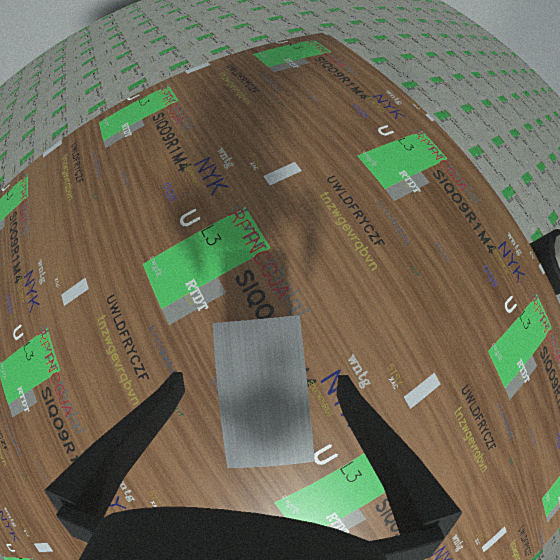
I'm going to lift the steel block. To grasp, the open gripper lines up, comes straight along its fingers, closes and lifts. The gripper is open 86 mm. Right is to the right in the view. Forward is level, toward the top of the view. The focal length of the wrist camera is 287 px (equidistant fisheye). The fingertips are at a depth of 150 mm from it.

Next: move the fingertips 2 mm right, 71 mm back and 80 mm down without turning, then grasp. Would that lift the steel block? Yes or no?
No
